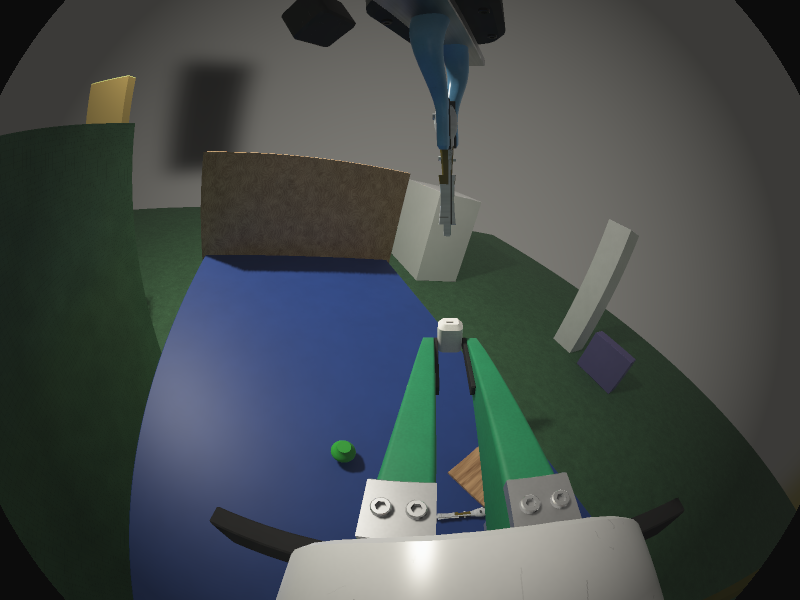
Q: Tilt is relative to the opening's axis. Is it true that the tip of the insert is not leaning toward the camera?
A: No

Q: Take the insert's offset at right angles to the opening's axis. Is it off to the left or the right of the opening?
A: left

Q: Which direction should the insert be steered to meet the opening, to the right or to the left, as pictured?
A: It should be steered to the right.
